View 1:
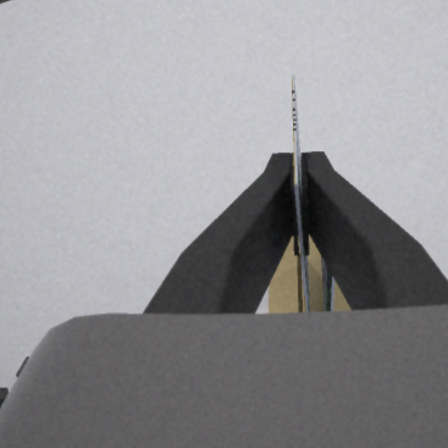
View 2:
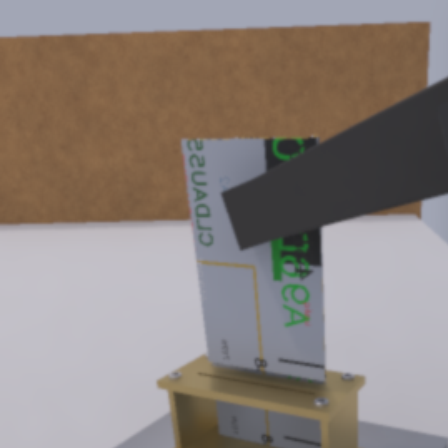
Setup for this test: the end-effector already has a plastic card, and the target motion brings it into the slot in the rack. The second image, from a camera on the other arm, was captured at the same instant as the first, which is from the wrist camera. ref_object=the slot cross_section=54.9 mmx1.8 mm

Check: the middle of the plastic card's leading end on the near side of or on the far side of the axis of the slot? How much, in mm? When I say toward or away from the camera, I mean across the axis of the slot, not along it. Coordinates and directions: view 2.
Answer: 0.8 mm to the far side
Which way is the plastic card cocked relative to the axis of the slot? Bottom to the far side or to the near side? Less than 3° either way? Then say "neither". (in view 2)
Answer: neither
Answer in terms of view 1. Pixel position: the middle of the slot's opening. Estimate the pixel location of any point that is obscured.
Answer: [300, 303]
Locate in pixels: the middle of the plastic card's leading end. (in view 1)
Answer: [308, 304]
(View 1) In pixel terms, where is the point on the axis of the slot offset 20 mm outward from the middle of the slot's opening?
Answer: [299, 272]
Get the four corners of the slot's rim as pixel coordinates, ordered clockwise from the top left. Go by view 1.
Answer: [297, 254], [301, 254], [304, 361], [299, 361]
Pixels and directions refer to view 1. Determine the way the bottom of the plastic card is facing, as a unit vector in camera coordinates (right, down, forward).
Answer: [0.08, 0.74, 0.67]
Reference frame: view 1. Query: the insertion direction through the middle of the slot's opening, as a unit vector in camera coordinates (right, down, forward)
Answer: [0.05, 0.75, 0.66]
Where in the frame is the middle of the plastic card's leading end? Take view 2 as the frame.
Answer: [264, 370]
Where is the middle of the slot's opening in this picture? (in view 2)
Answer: [253, 383]
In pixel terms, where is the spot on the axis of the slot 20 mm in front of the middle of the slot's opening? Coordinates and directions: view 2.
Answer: [249, 336]
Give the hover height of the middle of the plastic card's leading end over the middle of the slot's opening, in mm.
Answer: 4.7
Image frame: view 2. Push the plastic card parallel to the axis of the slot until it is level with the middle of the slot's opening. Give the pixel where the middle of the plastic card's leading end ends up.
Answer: [265, 381]
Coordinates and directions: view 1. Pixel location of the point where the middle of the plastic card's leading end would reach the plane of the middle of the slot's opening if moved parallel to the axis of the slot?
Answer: [308, 310]
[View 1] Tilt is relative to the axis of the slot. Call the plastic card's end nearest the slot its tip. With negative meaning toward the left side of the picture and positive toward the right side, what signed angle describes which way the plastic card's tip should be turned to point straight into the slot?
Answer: -2°
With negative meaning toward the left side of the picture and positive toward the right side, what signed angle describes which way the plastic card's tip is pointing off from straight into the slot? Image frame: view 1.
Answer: +2°
